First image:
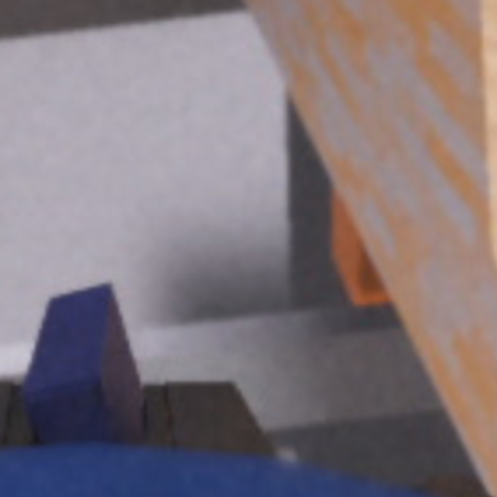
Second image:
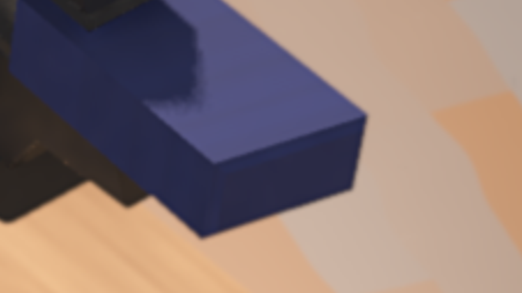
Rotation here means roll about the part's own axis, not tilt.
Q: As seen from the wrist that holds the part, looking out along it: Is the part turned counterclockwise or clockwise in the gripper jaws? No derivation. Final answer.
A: counterclockwise

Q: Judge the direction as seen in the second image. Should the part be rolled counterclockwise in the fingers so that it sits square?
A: yes
